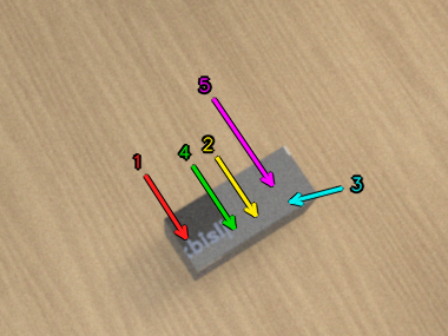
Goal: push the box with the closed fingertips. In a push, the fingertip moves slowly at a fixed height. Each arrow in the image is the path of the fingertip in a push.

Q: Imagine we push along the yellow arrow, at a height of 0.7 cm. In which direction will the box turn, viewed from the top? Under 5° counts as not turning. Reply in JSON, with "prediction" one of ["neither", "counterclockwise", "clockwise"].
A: {"prediction": "clockwise"}
